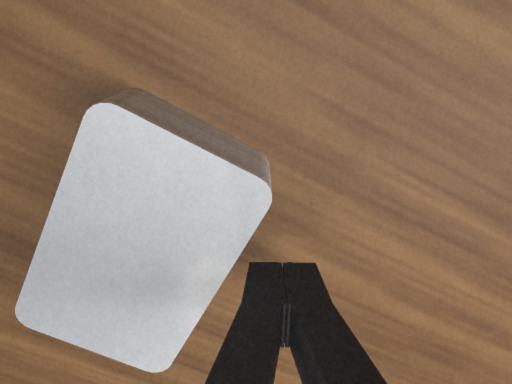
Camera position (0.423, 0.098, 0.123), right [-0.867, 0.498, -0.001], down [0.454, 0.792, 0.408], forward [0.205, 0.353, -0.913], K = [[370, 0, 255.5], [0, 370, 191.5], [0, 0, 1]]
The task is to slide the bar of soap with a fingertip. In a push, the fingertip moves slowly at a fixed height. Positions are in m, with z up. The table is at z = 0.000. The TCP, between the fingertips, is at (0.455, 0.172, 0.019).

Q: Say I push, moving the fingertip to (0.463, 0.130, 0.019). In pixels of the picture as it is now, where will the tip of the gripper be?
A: (193, 197)

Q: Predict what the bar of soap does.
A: It slides, and turns counterclockwise by about 35° (seen from above).

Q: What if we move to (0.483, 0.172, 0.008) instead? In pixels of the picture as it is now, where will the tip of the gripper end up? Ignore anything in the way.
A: (215, 292)

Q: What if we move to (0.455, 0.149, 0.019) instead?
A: (246, 230)
